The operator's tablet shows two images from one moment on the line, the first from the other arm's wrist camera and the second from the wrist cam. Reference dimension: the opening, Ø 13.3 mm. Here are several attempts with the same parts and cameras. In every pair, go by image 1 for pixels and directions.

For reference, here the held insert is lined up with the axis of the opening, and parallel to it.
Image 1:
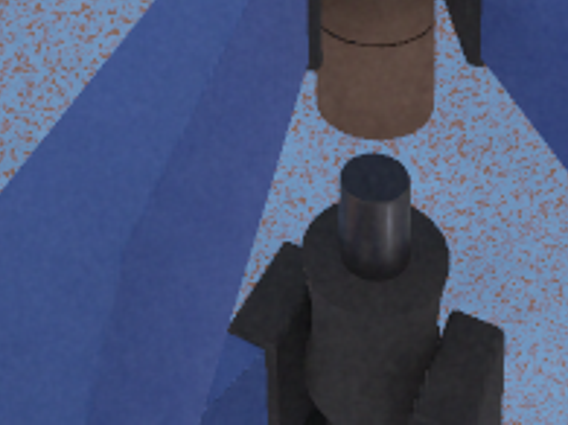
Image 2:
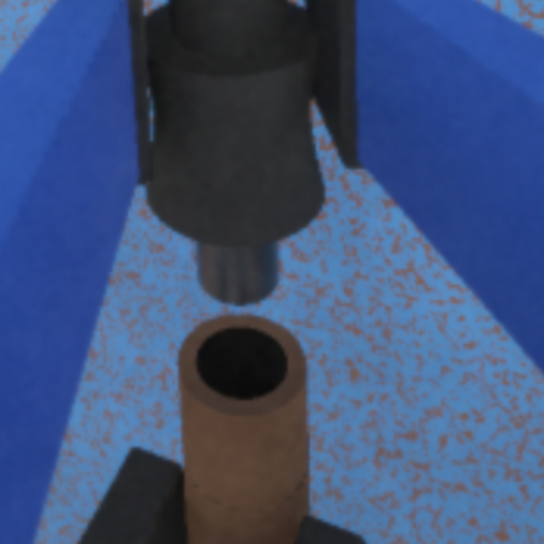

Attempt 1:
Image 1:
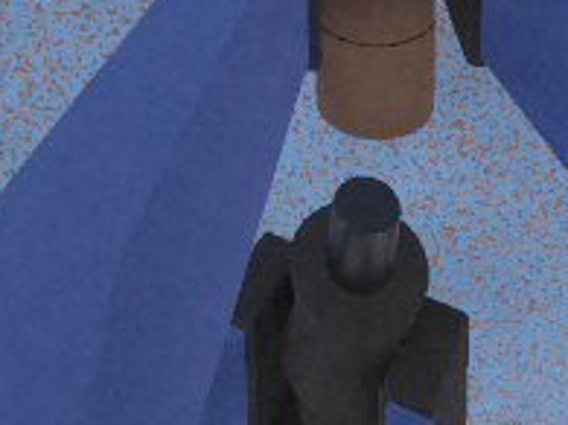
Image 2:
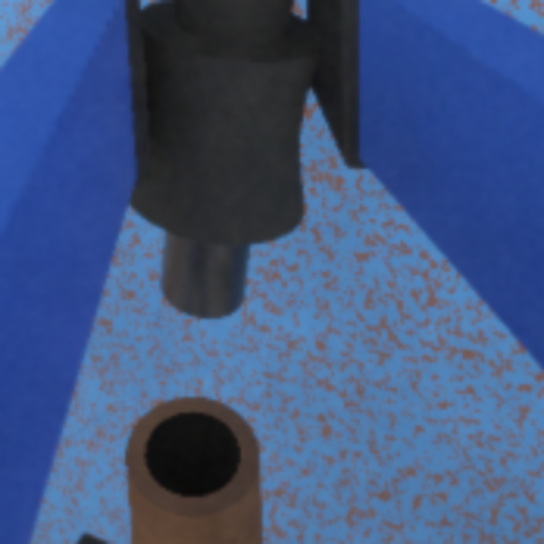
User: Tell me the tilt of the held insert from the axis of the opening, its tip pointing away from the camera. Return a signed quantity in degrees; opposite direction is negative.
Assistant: -9
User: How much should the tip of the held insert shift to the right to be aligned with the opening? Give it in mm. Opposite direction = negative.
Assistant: 1
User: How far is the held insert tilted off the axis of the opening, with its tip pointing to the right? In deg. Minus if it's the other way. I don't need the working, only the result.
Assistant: 6
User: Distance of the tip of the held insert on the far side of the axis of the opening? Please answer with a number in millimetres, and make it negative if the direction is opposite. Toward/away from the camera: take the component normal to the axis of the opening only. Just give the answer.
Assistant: 4
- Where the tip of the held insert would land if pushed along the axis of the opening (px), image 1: (366, 83)
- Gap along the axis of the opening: 23 mm
